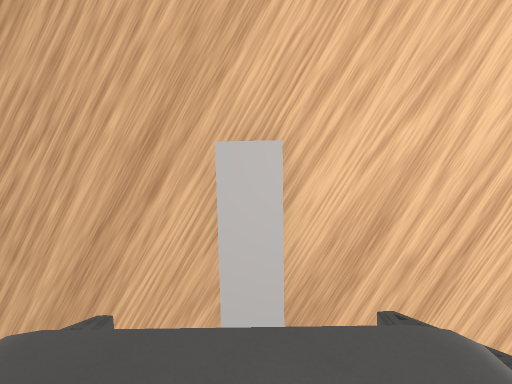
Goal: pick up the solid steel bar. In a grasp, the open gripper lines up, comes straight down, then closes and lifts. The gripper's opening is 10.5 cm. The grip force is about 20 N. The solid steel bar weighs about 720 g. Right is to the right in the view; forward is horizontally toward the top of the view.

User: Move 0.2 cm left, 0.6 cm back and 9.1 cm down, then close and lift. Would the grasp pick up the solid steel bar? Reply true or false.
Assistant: false
